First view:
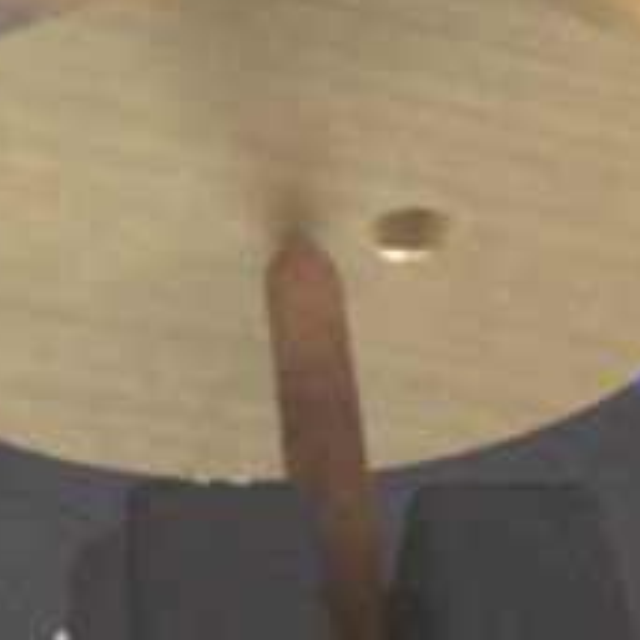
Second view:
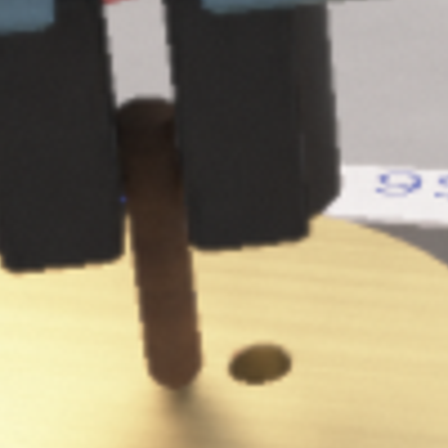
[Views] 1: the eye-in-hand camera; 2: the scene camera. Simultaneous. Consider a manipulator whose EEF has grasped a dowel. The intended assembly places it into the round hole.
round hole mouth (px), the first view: [411, 233]
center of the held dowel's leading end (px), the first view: [298, 247]
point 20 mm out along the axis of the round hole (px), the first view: [476, 574]
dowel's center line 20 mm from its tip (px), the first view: [342, 587]
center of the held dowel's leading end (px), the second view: [177, 382]
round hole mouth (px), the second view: [259, 363]
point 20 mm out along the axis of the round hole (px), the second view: [241, 179]
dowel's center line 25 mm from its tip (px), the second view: [148, 147]
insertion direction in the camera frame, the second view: [-0.04, 0.84, 0.53]
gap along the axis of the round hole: 0.2 mm
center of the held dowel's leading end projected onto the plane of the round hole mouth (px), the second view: [177, 383]
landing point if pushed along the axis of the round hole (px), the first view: [297, 245]
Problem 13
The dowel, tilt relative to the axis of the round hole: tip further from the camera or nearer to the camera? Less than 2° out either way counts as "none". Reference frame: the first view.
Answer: none
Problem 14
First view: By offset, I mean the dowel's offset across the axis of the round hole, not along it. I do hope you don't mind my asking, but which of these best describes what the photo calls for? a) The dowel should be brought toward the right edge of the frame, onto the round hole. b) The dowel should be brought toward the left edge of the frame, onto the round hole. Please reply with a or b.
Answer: a
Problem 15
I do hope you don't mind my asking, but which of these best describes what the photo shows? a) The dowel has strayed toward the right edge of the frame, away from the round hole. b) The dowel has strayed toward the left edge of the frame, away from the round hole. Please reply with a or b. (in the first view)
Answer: b
